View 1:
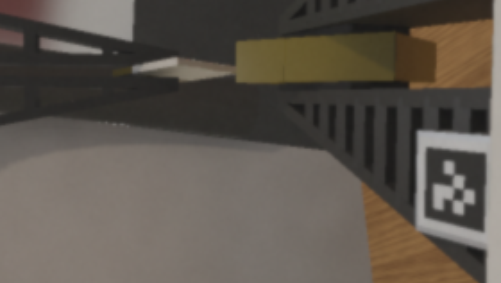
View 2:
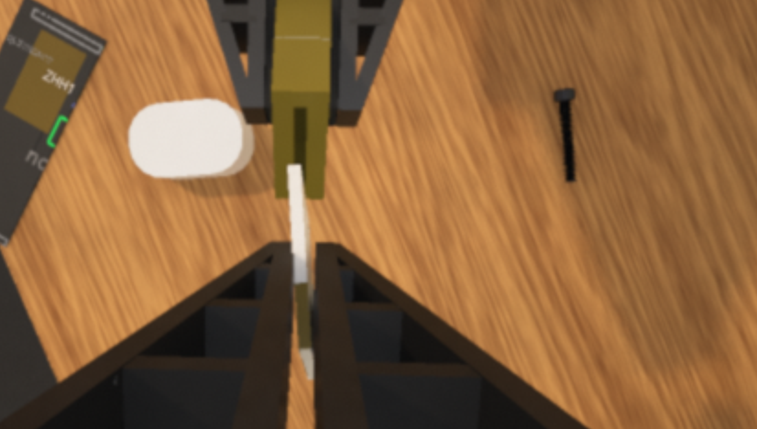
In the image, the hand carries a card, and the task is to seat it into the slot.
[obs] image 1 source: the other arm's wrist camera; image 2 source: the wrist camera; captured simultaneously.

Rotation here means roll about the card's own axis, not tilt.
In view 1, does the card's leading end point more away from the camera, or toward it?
Toward
